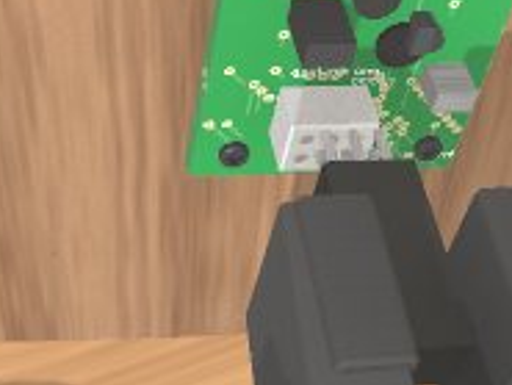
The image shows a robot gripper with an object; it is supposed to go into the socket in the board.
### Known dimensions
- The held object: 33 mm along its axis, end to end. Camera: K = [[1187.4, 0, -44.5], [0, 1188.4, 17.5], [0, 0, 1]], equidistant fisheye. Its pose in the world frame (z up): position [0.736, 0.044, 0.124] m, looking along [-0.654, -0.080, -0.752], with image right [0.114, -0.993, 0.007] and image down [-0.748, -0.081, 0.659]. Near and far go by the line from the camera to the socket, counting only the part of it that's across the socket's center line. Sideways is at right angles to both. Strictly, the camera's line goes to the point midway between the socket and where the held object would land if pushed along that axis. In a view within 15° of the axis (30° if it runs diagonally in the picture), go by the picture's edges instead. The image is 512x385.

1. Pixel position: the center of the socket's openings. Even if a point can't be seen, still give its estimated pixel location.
[329, 149]
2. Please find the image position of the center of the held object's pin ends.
[348, 142]
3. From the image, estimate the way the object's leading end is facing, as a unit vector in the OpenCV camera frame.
[0.00, -0.65, 0.76]
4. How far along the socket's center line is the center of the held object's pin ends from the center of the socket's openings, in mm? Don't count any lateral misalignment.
5.3 mm
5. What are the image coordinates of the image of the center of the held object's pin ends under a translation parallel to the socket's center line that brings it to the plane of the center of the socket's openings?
[339, 111]
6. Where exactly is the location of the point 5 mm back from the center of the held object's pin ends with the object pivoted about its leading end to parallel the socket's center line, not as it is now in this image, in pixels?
[358, 173]
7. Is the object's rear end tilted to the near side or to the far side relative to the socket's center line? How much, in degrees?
near side, 1°
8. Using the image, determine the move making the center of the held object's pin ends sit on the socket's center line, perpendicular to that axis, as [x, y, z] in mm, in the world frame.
[-6.9, -1.2, 0.0]
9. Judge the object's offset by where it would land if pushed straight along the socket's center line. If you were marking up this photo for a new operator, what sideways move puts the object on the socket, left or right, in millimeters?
Left, 2.6 mm
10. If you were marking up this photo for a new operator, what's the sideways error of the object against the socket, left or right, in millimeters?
Right, 2.6 mm
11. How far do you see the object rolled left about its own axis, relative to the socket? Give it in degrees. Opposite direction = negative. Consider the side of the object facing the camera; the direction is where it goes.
0
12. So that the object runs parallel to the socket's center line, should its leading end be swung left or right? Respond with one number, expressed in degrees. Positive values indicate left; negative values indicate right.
0
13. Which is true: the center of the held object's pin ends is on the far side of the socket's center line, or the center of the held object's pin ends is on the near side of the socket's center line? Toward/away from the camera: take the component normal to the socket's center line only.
near side
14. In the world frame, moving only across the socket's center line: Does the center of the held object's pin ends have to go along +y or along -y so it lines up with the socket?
-y
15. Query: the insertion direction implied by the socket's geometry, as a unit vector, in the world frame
[0.00, 0.00, -1.00]
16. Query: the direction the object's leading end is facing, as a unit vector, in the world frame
[-0.01, -0.01, -1.00]
